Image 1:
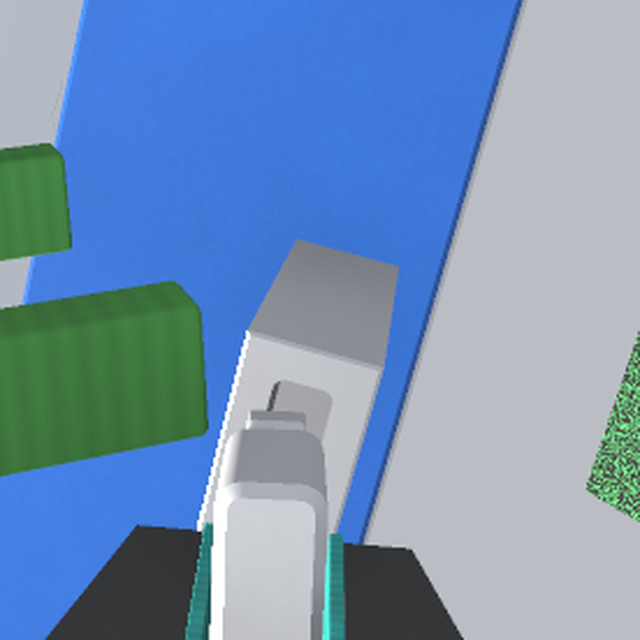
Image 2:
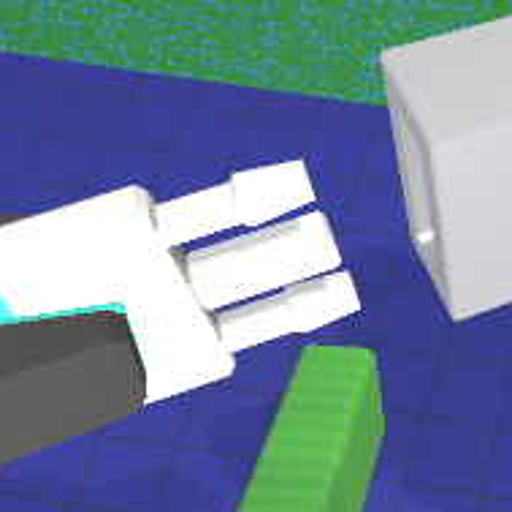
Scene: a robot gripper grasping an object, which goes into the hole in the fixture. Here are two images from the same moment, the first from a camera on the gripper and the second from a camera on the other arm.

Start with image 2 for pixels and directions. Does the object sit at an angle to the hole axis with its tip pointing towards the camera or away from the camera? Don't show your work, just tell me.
towards

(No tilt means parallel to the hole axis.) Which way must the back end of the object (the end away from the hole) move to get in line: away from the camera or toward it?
Toward it

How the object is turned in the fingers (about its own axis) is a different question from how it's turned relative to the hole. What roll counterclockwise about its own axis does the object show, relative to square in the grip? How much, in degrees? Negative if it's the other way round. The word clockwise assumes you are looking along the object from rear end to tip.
2

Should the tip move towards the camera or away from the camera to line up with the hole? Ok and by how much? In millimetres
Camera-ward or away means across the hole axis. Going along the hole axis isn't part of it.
1.4 mm towards

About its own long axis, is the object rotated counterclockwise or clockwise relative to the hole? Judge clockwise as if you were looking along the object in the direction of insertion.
counterclockwise

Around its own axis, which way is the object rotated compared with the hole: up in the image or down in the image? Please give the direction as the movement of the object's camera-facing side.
up

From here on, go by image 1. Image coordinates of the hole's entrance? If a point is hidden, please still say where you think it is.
(281, 473)

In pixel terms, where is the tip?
(274, 497)

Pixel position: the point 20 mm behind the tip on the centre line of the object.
(270, 570)

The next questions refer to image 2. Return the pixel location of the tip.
(332, 237)

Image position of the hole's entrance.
(419, 198)

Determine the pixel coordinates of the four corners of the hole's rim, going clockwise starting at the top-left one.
(397, 108), (419, 148), (438, 277), (418, 239)

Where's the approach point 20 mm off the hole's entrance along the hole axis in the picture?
(255, 250)

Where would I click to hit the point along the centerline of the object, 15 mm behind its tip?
(208, 277)

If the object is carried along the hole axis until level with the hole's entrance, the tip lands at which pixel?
(420, 208)

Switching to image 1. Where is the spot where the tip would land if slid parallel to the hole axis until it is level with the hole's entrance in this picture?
(286, 458)
